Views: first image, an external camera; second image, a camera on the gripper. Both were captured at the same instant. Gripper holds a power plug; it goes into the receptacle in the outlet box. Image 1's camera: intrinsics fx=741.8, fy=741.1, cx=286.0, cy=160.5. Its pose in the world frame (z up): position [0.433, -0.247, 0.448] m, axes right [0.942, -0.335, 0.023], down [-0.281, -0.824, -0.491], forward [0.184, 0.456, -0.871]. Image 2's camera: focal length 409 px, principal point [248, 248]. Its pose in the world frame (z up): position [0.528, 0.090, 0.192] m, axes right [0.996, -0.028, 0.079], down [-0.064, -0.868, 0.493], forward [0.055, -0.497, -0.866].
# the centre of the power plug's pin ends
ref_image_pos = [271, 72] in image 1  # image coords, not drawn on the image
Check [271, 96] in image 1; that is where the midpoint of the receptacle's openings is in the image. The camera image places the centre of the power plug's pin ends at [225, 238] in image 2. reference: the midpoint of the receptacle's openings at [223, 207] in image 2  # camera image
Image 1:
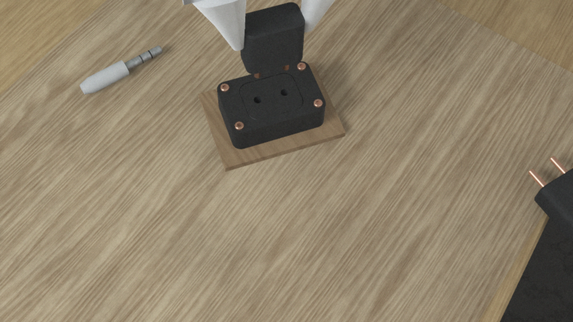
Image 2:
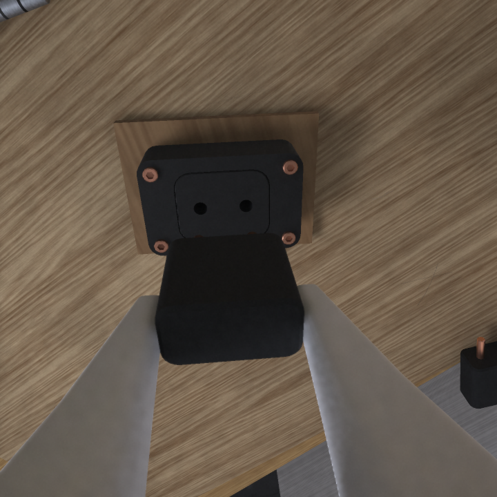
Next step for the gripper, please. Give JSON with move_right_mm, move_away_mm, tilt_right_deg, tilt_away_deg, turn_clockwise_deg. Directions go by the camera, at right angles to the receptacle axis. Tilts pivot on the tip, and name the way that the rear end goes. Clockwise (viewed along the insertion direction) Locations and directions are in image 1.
{"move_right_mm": -0.1, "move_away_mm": 0.0, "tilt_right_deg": 0, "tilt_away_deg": 0, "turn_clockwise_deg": 0}
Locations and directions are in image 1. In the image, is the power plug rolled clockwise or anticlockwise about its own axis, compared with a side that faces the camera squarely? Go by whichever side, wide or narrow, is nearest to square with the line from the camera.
anticlockwise
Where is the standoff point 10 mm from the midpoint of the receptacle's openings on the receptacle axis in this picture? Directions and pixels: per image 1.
[271, 87]
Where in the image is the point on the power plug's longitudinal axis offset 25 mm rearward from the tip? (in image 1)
[271, 47]
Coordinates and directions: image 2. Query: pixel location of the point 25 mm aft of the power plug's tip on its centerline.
[227, 276]
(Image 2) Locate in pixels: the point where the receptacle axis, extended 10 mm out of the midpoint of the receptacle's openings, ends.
[224, 217]
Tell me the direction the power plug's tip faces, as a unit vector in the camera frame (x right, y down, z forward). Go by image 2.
[-0.08, -0.49, 0.87]
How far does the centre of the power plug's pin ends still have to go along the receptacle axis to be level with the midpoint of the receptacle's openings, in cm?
2.71 cm
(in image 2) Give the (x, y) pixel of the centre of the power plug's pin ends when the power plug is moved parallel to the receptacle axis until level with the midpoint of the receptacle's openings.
[223, 207]
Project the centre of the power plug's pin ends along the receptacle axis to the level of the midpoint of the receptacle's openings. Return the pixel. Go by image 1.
[271, 96]
